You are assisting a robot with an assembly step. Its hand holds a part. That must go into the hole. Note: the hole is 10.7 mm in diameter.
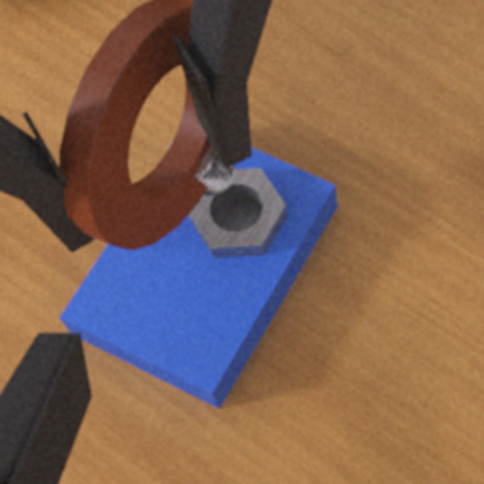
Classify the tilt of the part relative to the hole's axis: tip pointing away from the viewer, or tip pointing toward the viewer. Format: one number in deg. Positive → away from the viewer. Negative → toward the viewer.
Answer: 4
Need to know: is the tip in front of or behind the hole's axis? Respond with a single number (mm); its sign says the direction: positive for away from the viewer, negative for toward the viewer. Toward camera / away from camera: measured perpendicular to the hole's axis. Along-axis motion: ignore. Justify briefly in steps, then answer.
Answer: Tip at (211, 172), hole at (236, 207)
Gap along the axis ≈ 10.9 mm
Pushed straight in, it lands at (219, 197)
Its miss has a component of 14.3 px away from the viewer
Scale that way ≈ 4.44 px/mm
Offset = 14.3 / 4.44 = 3.2 mm
Answer: 3.2
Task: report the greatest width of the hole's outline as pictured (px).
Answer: 53 px
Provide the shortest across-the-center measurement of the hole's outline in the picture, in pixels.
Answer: 47 px
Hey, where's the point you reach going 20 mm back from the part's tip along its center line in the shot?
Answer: (171, 136)
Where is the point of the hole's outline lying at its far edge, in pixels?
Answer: (229, 185)
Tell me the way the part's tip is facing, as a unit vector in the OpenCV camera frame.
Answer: [0.20, 0.25, 0.95]
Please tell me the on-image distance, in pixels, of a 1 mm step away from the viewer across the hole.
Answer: 4.5
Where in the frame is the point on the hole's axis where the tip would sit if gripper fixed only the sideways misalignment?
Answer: (228, 182)
